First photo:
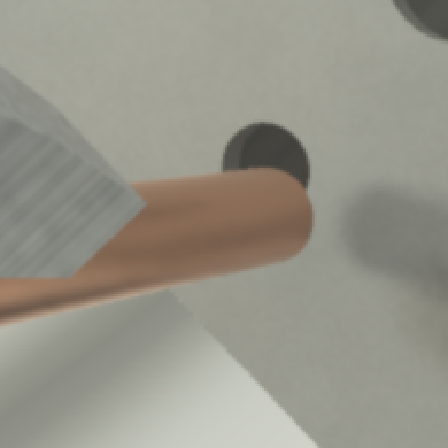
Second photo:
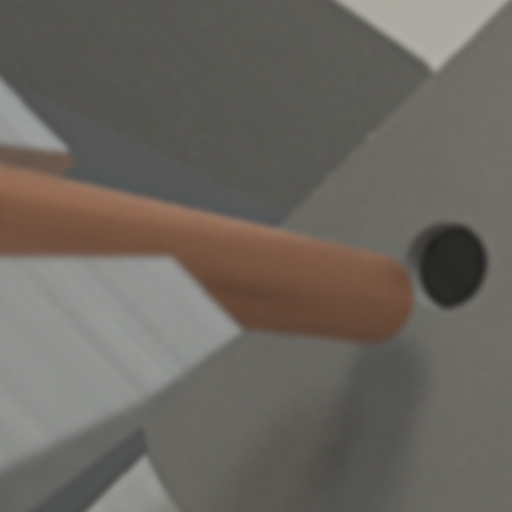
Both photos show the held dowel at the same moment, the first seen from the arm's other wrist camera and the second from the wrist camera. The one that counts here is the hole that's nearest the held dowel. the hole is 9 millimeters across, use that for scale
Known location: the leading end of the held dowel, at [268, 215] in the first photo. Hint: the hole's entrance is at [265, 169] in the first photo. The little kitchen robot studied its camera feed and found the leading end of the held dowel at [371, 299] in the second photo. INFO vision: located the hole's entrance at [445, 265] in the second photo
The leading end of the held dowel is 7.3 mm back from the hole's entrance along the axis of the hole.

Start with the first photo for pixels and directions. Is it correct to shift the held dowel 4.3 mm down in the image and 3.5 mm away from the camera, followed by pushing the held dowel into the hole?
No. That move goes the wrong way. Shift the held dowel 4.3 mm up in the image and 3.5 mm away from the camera. Then guide it straight in.
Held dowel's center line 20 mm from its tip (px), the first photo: [136, 238]
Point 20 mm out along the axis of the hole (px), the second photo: [340, 239]
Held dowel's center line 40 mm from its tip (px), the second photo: [74, 247]
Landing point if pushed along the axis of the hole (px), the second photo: [408, 305]
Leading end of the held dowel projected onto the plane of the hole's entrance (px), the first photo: [307, 209]
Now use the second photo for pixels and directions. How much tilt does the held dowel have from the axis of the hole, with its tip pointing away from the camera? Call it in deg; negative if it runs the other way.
0
